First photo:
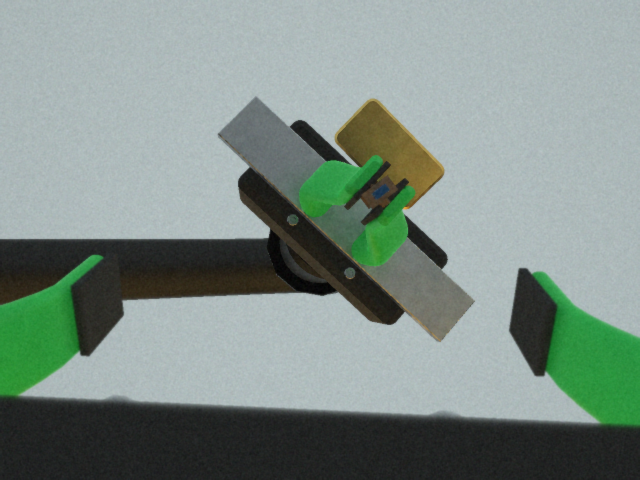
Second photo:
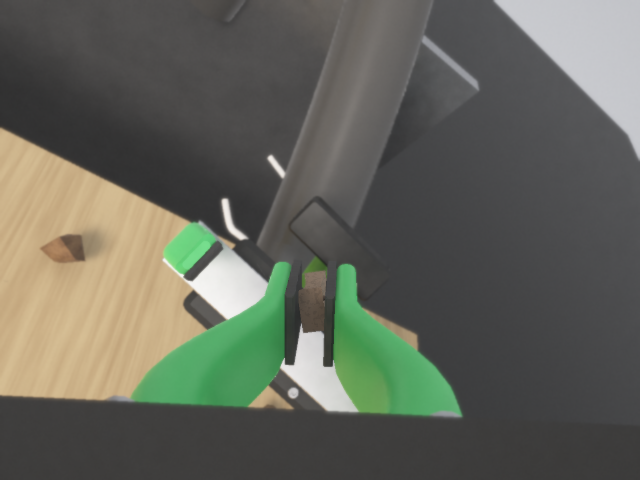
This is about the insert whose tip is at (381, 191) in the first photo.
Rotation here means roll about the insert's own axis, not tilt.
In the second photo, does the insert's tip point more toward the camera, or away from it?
away
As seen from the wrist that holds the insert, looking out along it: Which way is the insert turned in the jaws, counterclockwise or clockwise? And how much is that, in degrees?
counterclockwise, 10°
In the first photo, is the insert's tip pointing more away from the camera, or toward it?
toward
